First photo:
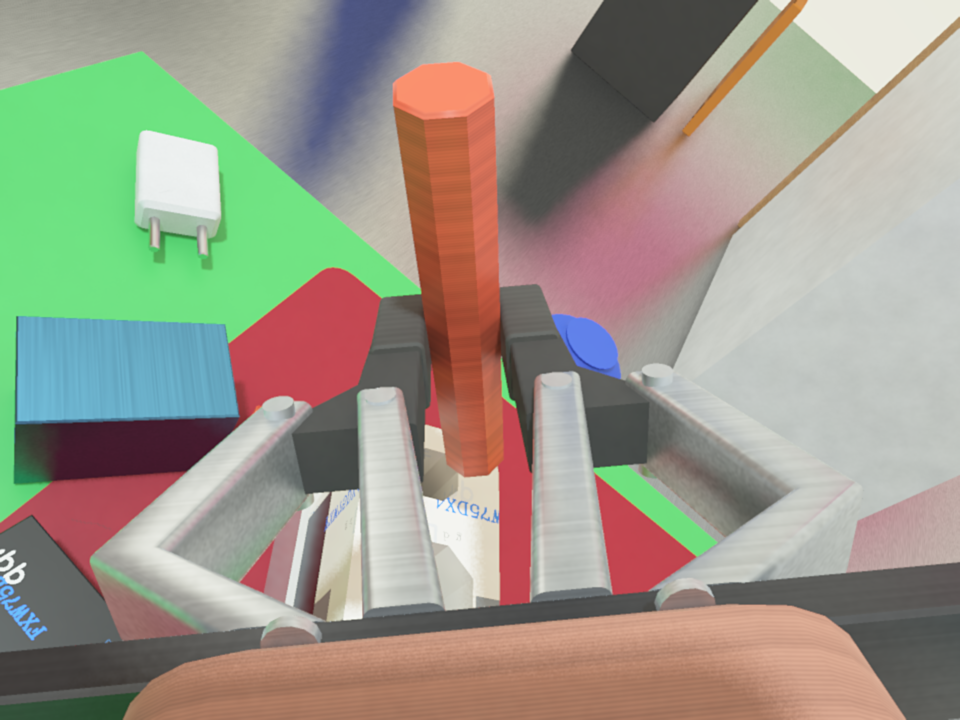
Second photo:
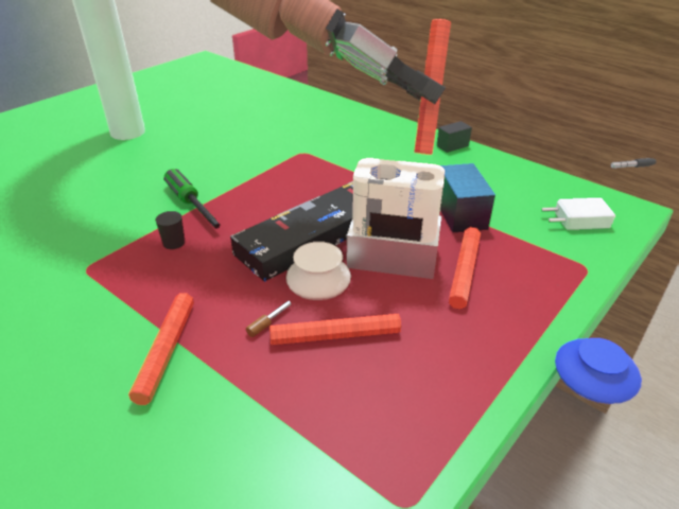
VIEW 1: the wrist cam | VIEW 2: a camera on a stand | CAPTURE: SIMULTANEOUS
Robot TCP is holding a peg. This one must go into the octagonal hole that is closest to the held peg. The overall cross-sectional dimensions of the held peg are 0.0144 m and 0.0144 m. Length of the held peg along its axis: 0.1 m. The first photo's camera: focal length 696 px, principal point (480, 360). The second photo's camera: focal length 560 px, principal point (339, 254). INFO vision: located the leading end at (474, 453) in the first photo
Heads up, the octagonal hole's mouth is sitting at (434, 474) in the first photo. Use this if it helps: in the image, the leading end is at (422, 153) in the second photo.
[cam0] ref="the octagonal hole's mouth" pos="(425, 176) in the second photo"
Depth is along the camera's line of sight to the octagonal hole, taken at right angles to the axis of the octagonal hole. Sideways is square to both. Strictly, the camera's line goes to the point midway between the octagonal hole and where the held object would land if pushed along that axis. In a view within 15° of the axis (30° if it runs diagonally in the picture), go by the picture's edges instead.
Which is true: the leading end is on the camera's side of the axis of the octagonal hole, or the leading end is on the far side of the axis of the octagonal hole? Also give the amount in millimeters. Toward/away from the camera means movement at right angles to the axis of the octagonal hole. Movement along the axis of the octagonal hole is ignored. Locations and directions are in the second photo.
1.7 mm to the camera's side
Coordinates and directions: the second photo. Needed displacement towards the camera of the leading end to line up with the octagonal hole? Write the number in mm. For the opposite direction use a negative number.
-1.7
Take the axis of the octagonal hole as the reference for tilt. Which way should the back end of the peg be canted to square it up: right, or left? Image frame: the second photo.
It should be canted left.
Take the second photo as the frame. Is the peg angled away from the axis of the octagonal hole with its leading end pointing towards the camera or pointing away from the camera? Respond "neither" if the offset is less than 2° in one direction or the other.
Towards
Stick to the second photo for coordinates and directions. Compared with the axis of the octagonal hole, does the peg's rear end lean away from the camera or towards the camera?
Away
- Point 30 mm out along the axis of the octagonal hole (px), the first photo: (485, 422)
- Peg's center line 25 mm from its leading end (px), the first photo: (469, 395)
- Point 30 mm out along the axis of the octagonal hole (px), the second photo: (428, 142)
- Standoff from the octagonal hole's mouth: 20.7 mm
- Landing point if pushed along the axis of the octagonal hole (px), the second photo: (420, 176)
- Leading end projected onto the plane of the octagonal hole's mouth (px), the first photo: (439, 486)
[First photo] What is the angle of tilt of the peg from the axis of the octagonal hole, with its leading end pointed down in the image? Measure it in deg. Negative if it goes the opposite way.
25
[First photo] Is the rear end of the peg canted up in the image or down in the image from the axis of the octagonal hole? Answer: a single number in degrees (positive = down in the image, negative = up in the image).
-25
